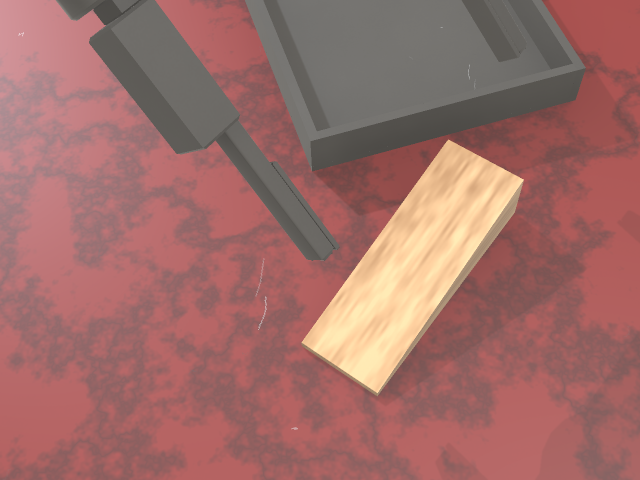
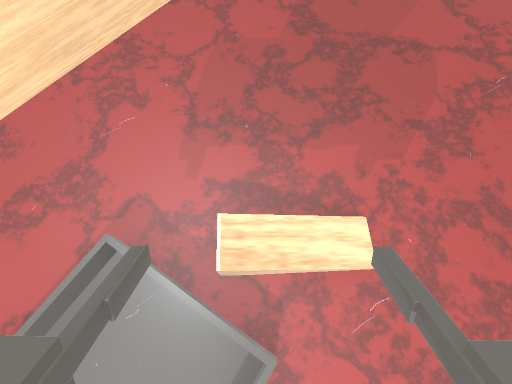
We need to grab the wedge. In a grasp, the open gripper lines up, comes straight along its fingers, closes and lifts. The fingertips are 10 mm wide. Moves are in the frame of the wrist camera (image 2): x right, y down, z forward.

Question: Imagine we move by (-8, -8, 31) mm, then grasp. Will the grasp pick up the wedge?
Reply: No

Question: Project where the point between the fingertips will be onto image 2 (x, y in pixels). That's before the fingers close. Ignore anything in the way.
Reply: (245, 228)

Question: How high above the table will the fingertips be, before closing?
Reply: 21 mm
